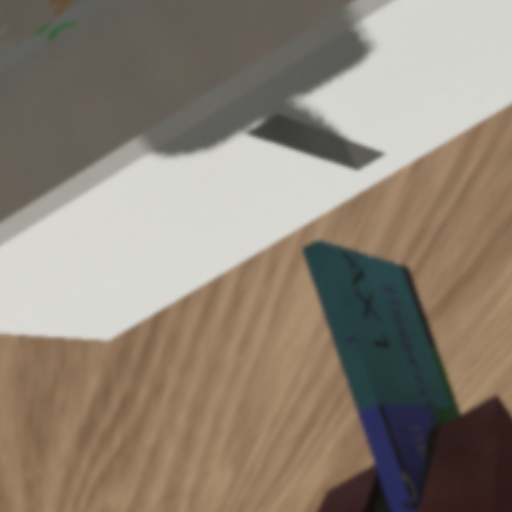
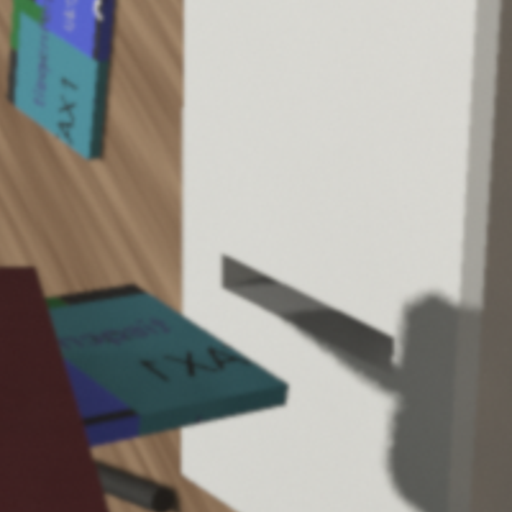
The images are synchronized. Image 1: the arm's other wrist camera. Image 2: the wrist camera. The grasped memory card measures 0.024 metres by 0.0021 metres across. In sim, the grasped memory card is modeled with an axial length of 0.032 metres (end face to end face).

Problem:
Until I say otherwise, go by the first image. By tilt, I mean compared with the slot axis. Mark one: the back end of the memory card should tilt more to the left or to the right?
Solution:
right
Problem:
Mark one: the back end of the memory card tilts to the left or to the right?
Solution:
left
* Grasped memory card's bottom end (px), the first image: (358, 256)
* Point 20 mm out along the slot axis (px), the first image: (399, 316)
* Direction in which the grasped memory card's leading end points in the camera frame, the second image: [0.85, -0.08, 0.52]
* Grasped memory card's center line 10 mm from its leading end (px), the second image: (120, 356)
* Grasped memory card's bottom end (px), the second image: (207, 340)
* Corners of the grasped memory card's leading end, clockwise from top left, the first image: (300, 247), (320, 238), (408, 265), (390, 272)
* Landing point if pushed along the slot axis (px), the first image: (307, 145)
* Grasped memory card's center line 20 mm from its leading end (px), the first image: (423, 445)
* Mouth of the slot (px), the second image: (302, 310)
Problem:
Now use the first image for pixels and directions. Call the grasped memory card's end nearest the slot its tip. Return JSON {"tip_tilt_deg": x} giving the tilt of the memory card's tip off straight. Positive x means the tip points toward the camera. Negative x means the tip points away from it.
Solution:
{"tip_tilt_deg": 2}
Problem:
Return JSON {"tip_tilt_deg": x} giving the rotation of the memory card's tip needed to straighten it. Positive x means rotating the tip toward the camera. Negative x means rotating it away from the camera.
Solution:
{"tip_tilt_deg": -2}
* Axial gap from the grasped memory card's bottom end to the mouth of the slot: 0.0130 m
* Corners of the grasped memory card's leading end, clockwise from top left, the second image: (135, 282), (291, 383), (288, 405), (133, 302)
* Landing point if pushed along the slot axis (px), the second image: (313, 309)
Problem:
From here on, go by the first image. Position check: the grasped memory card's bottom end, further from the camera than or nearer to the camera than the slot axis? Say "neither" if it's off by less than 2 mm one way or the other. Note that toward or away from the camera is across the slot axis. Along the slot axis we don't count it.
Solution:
neither
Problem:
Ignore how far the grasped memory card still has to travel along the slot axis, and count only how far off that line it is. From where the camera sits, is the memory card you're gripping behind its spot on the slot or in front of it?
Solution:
In front
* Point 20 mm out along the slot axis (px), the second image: (135, 359)
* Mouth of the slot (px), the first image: (320, 144)
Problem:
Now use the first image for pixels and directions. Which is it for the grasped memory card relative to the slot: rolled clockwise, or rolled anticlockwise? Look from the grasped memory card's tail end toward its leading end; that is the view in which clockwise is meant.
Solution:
Clockwise
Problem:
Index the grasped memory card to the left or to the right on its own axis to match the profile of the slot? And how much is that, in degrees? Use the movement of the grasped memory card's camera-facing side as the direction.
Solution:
Left, 3°
